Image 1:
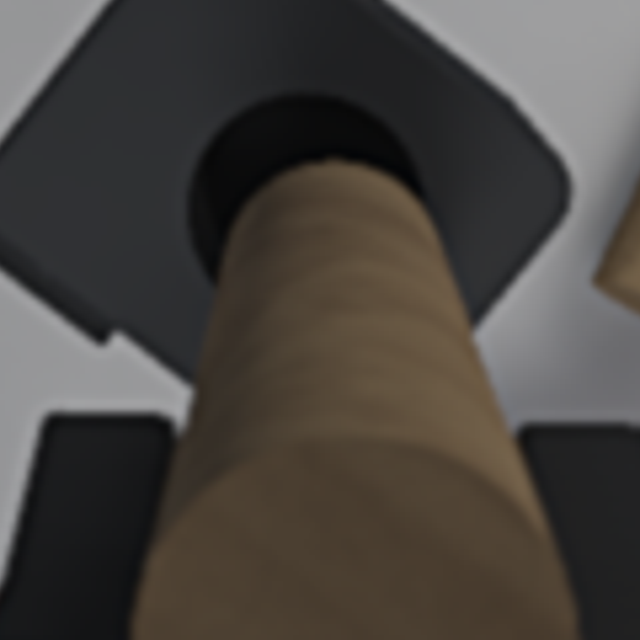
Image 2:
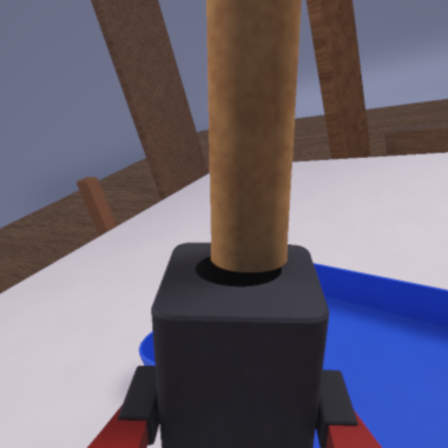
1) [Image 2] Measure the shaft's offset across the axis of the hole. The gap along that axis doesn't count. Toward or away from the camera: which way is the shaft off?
Away from the camera
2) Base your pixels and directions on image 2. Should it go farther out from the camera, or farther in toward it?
Farther in toward the camera, 6.0 mm.
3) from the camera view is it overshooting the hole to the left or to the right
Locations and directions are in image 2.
to the right
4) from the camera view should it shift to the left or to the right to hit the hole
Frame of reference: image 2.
to the left
